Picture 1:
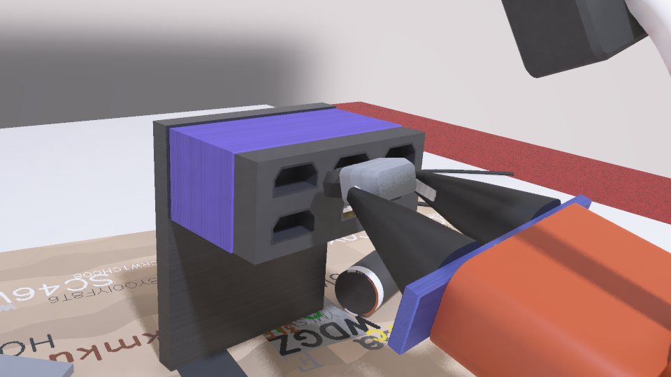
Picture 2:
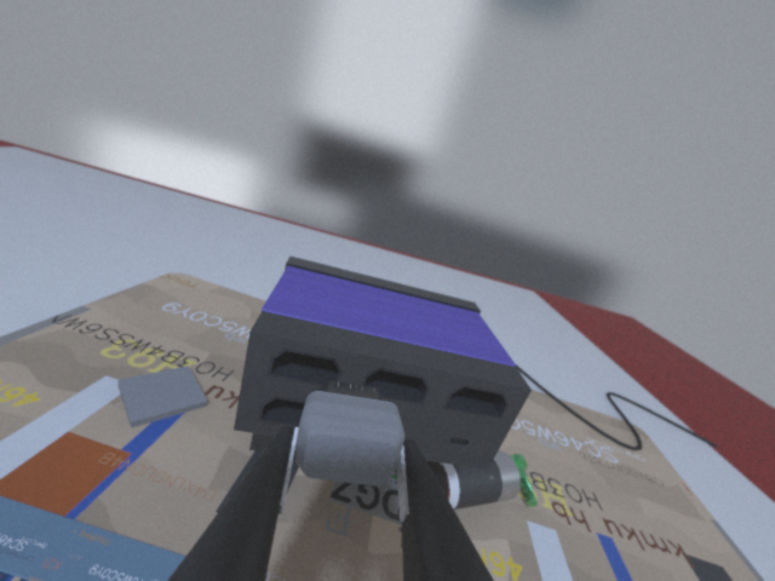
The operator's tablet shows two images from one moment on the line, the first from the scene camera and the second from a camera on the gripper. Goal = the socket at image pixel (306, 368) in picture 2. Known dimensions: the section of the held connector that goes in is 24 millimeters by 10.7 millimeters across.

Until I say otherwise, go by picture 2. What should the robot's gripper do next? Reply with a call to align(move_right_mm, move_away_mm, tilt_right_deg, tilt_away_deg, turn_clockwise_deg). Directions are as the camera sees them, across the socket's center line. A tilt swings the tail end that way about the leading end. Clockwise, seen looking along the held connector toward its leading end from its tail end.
align(-16.9, -1.9, 0, 13, 3)
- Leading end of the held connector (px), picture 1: (342, 179)
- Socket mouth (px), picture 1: (296, 178)
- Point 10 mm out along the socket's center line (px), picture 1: (311, 184)
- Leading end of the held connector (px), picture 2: (350, 397)
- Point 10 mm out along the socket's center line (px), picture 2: (302, 385)
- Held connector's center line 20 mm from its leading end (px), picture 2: (350, 430)
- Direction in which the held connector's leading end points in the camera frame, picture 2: [-0.11, -0.17, 0.98]
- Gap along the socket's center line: 12 mm
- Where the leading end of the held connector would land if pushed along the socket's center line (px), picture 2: (351, 376)
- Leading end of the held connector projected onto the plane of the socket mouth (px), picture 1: (324, 172)
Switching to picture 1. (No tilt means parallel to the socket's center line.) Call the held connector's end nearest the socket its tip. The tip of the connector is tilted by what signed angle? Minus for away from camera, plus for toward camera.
-7°
